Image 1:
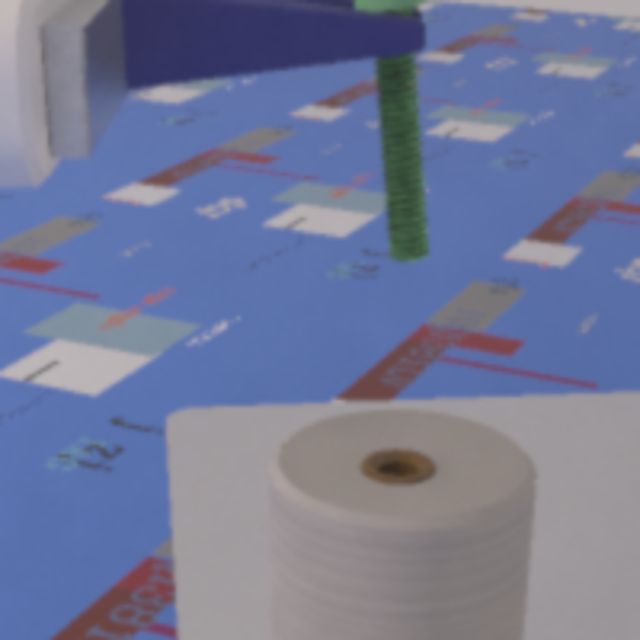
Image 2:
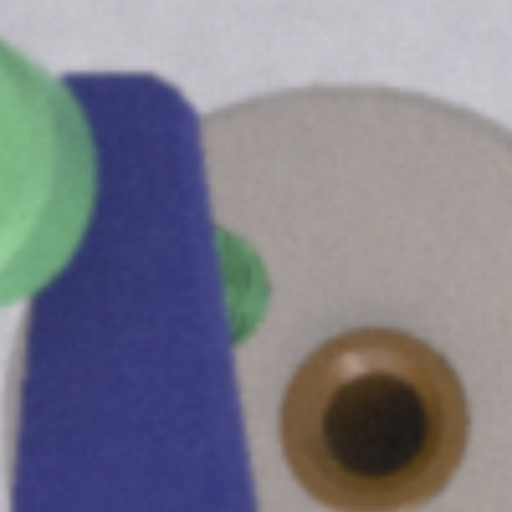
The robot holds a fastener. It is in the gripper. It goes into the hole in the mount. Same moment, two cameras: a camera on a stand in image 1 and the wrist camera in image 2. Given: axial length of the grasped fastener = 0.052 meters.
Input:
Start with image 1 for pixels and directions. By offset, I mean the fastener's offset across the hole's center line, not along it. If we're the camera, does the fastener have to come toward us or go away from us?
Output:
toward us
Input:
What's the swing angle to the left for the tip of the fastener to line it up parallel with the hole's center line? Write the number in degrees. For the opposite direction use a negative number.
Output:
6
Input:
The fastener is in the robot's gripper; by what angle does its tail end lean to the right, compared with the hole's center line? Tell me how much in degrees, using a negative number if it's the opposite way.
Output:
-6
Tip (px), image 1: (409, 256)
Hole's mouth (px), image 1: (398, 463)
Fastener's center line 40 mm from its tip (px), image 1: (393, 34)
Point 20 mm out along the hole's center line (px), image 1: (402, 370)
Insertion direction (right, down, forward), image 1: [-0.02, 0.88, 0.47]
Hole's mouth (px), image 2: (371, 421)
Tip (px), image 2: (211, 293)
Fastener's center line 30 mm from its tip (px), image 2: (66, 225)
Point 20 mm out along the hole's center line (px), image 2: (318, 372)
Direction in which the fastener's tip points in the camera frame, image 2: [0.00, 0.17, 0.99]
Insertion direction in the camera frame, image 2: [0.00, 0.27, 0.96]
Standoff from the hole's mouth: 42.0 mm
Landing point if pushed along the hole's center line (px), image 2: (343, 411)
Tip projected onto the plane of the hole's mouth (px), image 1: (401, 458)
